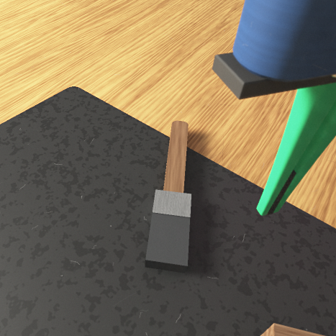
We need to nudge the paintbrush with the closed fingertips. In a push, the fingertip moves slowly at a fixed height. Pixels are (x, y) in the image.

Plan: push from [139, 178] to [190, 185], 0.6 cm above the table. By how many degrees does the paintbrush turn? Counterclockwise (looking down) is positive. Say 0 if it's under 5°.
-21
